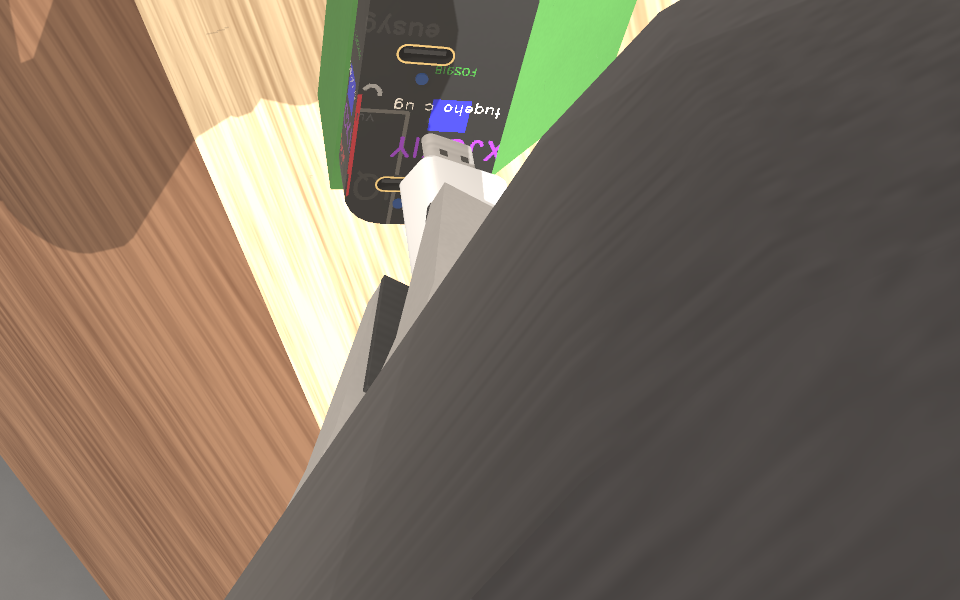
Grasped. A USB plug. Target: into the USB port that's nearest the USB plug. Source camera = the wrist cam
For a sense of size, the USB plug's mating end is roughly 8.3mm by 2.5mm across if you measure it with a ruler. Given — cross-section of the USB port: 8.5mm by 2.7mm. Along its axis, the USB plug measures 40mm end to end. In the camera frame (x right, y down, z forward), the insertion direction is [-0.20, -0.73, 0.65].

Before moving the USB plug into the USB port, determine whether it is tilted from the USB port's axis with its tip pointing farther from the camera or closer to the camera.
Closer
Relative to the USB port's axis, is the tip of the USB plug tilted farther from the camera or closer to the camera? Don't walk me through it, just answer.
Closer
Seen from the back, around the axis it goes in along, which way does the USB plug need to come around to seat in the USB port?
Counterclockwise
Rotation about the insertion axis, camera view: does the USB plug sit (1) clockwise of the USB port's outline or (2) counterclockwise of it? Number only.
1
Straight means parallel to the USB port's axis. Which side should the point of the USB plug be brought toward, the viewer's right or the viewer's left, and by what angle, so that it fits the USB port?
The viewer's left, 4.7°
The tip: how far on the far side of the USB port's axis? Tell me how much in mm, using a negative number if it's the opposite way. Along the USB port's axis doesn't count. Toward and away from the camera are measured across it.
4.9
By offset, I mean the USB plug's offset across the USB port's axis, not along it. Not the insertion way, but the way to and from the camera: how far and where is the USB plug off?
4.9 mm too far from the camera
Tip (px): (446, 143)
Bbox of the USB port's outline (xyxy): [398, 45, 453, 64]
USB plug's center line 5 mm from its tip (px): (451, 170)
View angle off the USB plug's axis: 50.3 degrees
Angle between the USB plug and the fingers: 25.9 degrees
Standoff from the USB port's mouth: 15.7 mm
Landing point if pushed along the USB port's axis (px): (429, 82)
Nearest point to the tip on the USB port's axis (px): (443, 116)
